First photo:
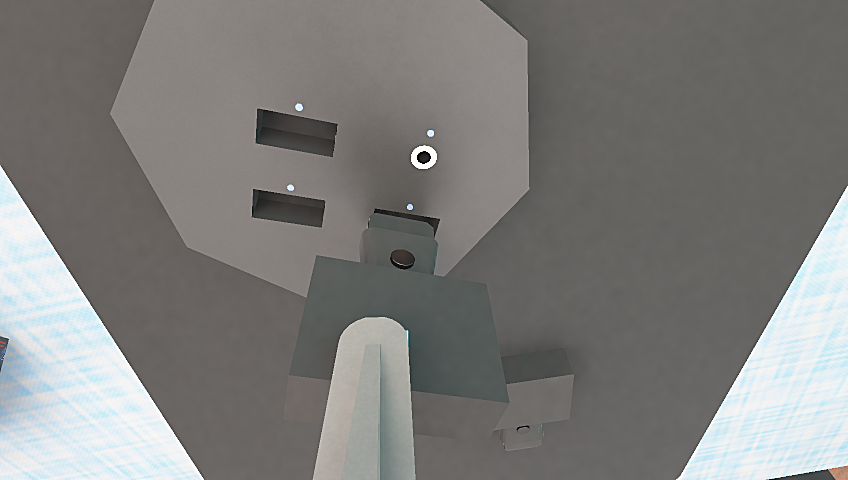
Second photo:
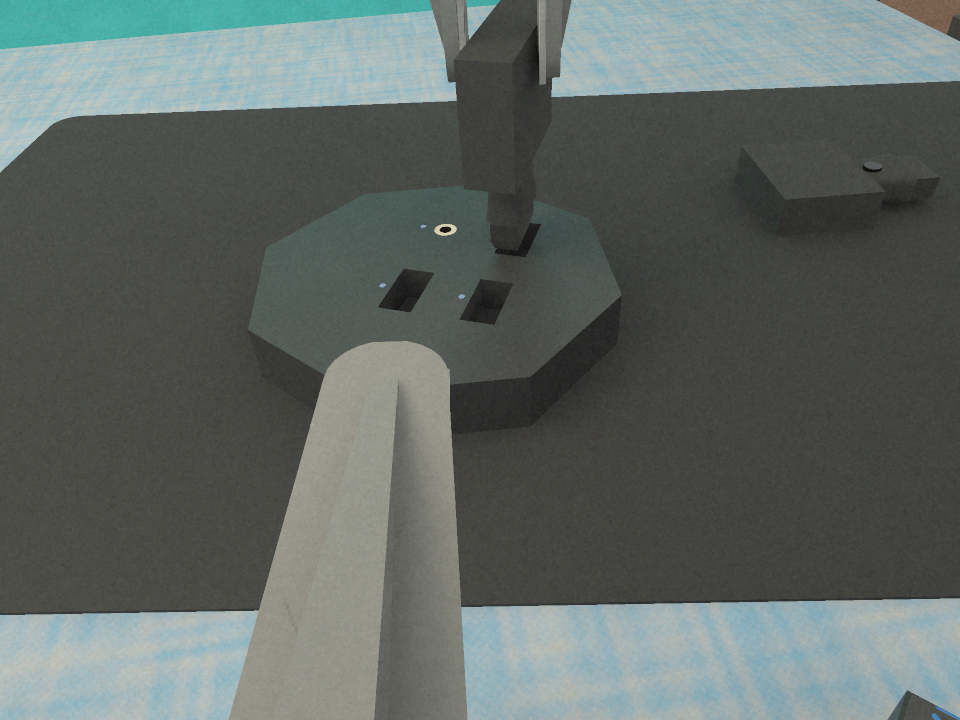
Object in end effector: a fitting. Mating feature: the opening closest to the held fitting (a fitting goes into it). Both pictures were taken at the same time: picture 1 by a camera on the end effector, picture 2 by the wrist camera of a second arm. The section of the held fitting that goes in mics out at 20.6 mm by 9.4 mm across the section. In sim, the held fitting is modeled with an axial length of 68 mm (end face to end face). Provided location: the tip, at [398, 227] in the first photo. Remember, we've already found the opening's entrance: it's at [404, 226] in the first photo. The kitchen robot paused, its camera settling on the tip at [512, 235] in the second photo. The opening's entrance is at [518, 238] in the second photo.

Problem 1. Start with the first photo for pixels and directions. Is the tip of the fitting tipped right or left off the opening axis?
right

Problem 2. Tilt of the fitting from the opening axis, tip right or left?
right

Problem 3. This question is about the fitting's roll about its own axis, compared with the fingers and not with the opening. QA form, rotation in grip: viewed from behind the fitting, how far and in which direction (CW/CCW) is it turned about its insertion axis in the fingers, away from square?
15° CW

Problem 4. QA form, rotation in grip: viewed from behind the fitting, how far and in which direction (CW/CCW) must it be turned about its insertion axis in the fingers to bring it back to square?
15° CCW

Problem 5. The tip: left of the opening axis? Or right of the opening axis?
left

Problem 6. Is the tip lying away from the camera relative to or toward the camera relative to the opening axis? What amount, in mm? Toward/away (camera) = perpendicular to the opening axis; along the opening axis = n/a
1.9 mm toward

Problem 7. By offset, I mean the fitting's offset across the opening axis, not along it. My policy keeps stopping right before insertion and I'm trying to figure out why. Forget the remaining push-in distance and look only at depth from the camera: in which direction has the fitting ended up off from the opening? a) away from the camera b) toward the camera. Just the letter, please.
b

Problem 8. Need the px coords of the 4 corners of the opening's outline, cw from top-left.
[374, 208], [440, 218], [432, 244], [368, 234]

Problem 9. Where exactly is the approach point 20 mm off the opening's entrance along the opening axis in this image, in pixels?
[407, 265]

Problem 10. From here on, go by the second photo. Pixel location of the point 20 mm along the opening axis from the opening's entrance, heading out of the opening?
[517, 185]

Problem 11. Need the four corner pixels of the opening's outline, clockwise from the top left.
[511, 220], [541, 224], [525, 257], [494, 253]

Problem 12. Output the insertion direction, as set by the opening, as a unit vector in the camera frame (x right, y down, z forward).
[0.04, 0.76, 0.64]

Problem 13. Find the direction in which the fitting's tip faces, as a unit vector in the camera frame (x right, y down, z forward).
[0.06, 0.73, 0.68]

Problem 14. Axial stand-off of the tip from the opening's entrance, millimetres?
2.5 mm

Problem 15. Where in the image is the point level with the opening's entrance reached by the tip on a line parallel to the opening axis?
[512, 241]

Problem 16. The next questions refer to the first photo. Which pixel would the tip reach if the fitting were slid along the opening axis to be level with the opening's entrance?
[398, 222]
